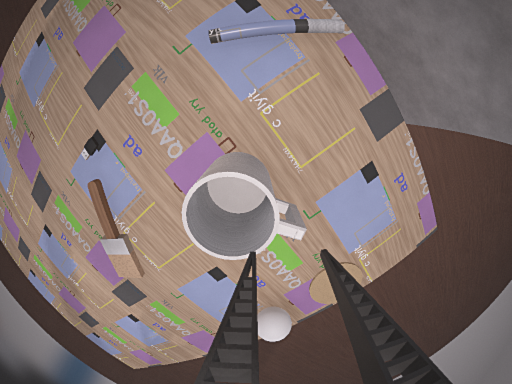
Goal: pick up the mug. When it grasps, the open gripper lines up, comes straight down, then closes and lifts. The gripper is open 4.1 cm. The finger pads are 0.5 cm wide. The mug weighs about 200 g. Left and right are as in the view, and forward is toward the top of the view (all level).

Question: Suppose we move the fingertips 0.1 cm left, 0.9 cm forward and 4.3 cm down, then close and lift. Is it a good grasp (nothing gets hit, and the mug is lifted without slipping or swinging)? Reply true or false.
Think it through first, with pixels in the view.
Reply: Open fingertips: (253, 212) and (305, 211)
Their height above the table: 7.6 cm
Way in: clear.
The fingers overlap it by 1.0 cm from their tips.
Width at the pads: 0.4 cm
Once gripped, the pads press on it head-on.
Weight: about 200 g
Center of mass: (241, 198), 2.9 cm horizontally from the middle of where it's gripped
The pads can hold that.
Answer: true
